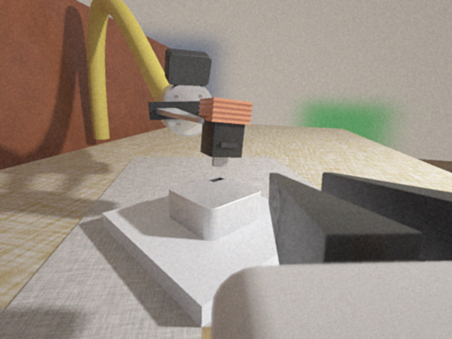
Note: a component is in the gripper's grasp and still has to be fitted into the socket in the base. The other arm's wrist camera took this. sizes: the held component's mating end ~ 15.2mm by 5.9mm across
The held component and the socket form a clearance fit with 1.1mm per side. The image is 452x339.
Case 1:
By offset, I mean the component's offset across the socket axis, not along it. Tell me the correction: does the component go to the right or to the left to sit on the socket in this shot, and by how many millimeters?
To the left, 2.3 millimeters

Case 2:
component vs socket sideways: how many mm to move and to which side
2.3 mm, left

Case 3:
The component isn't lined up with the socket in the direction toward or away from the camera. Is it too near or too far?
Too near

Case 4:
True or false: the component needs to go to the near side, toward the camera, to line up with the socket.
False

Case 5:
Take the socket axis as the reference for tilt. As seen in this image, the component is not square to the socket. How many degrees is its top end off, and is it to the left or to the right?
3 degrees, to the right

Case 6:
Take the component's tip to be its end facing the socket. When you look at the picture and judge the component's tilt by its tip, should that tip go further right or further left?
The tip should go further right.

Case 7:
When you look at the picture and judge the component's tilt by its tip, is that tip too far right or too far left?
The tip is too far left.
